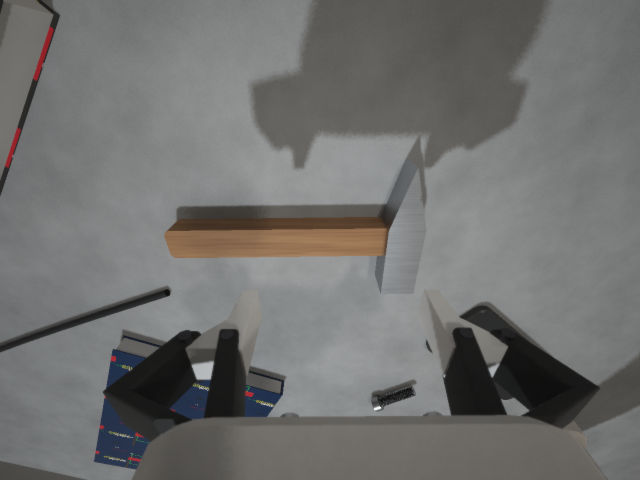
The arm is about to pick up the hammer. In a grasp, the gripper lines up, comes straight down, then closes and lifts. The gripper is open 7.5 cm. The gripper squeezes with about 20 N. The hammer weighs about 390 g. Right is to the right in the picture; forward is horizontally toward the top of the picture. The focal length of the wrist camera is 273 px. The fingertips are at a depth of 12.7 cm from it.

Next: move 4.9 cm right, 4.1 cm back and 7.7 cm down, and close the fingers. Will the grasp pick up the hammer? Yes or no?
Yes

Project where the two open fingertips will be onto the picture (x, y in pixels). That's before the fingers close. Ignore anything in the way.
[345, 274] and [440, 274]
